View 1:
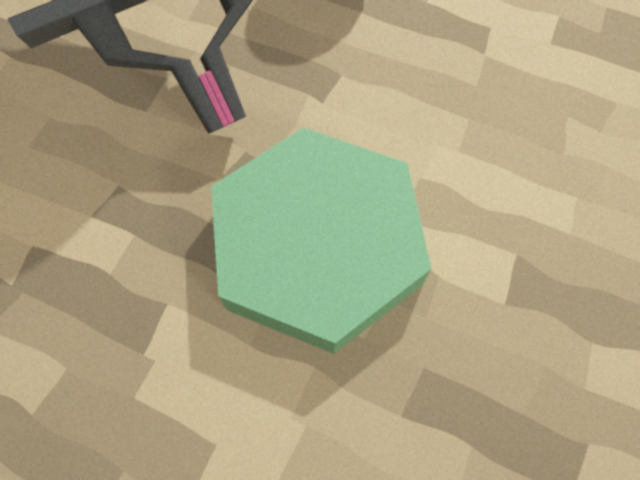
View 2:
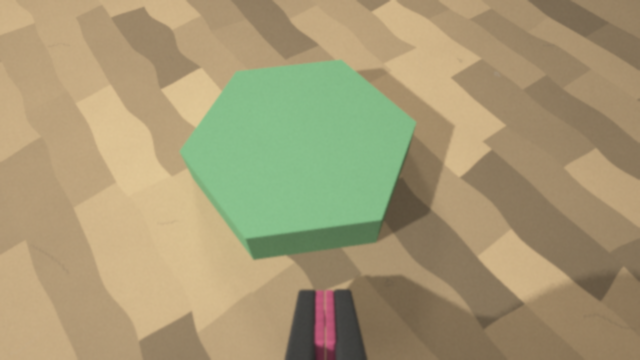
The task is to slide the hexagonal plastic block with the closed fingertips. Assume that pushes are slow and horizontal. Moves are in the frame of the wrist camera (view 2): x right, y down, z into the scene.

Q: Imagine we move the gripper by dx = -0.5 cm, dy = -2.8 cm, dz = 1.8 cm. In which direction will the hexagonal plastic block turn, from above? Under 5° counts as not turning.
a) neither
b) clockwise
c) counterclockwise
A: a
